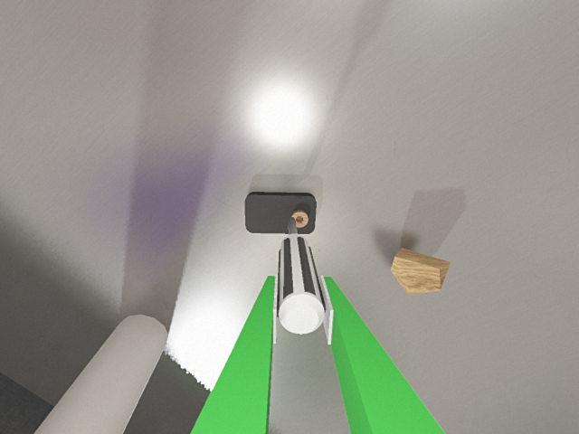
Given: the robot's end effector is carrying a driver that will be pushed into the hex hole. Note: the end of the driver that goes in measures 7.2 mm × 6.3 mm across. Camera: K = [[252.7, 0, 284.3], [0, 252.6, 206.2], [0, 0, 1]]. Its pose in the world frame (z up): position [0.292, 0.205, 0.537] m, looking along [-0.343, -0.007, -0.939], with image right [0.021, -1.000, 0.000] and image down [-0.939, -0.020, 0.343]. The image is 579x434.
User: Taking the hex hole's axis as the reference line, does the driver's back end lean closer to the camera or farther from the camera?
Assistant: Closer
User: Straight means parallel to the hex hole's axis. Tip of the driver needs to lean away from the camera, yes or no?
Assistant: No
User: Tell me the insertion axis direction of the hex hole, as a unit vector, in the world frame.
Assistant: [0.00, 0.00, -1.00]
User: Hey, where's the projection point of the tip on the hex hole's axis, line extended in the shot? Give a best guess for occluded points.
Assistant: [300, 222]
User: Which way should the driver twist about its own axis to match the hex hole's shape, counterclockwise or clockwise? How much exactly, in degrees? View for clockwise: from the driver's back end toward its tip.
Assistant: Unclear from this view: somewhere between 26° clockwise and 8° counterclockwise. I'd look again from closer, or from another side.
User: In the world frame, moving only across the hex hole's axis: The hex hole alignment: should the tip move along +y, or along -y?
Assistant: -y
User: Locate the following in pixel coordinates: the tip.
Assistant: [291, 220]
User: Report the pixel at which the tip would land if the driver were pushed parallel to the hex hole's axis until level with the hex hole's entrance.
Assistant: [291, 217]
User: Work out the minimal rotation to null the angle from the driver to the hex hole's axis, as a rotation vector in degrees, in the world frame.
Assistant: [0, -6, 0]
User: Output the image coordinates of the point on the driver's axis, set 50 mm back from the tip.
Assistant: [293, 240]
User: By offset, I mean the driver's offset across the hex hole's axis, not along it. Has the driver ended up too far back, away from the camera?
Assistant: No
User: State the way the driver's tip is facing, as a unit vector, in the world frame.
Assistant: [-0.10, 0.00, -0.99]
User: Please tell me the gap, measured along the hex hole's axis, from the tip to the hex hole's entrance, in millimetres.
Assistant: 7.1 mm
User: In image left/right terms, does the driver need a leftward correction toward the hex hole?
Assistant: No
